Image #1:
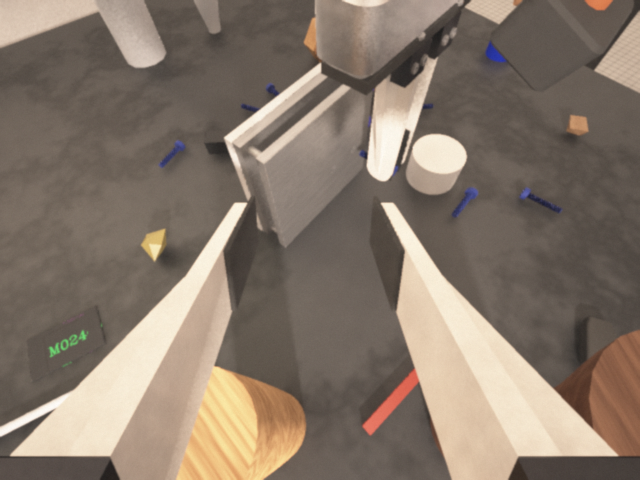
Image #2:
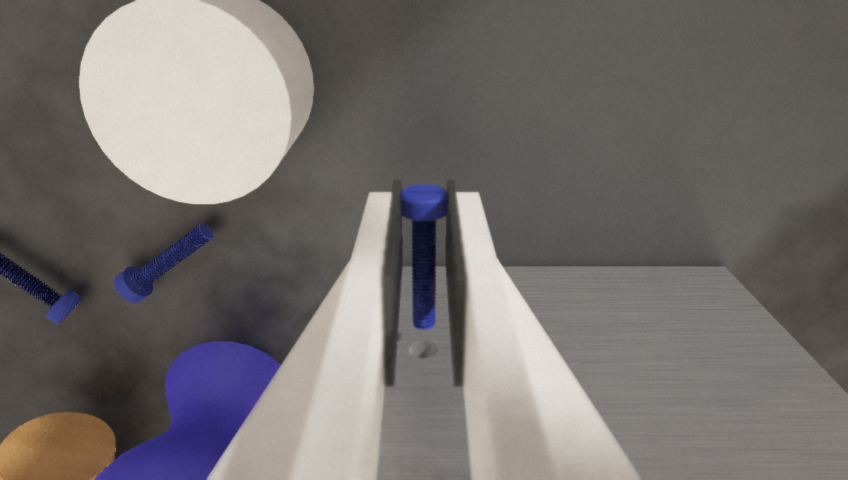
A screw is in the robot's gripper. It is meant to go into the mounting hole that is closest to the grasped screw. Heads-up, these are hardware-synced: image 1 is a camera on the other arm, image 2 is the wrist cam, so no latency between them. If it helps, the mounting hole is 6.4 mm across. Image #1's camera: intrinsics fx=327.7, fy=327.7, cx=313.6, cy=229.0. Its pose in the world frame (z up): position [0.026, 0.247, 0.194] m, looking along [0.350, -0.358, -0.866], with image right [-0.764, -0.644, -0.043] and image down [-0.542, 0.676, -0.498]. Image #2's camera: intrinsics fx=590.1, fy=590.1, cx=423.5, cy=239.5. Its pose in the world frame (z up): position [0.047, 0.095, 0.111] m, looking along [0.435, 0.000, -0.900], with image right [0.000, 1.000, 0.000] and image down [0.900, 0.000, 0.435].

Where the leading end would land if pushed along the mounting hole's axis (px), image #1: (353, 148)
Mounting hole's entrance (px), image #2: (423, 349)
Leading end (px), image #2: (424, 323)
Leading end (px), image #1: (360, 152)
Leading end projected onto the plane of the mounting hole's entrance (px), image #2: (424, 350)
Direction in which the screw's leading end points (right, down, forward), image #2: [0.00, 0.90, 0.43]
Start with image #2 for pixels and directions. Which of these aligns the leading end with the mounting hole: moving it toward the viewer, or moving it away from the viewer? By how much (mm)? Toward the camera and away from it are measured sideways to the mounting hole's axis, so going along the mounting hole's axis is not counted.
1 mm away
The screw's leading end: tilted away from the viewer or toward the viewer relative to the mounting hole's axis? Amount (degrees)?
0 deg
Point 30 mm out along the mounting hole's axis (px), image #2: (423, 225)
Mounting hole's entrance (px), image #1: (353, 148)
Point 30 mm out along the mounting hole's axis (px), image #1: (386, 167)
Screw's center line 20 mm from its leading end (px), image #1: (382, 165)
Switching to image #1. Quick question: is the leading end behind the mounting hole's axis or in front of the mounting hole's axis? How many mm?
1 mm in front
